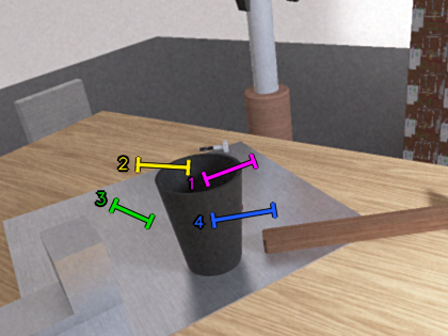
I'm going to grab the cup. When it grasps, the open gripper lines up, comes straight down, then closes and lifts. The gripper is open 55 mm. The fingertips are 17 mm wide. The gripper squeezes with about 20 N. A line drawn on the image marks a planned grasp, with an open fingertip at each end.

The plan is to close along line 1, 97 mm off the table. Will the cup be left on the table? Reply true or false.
false
